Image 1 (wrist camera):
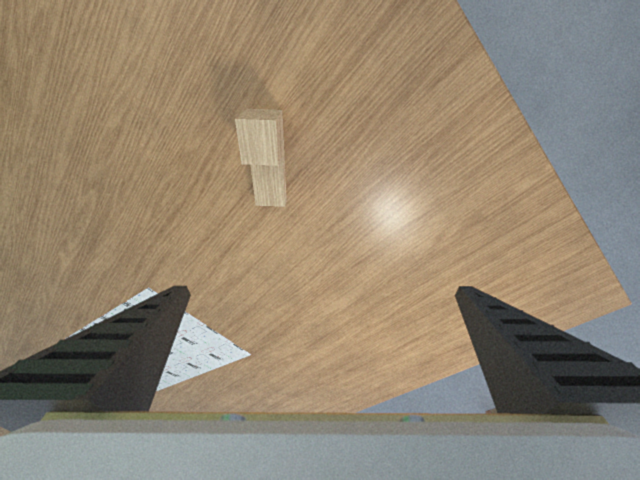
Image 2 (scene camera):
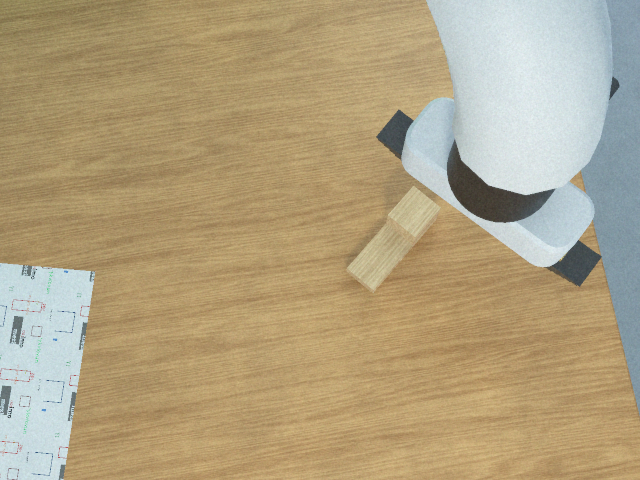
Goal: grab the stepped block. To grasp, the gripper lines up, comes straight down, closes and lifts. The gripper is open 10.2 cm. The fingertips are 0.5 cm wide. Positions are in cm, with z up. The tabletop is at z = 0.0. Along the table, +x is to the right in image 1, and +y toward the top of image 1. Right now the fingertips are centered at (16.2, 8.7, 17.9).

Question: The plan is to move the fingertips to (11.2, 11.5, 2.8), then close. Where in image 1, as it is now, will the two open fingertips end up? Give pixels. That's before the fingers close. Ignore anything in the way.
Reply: (195, 121) and (324, 120)

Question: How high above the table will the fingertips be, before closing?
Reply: 2.8 cm

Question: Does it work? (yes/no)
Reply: yes
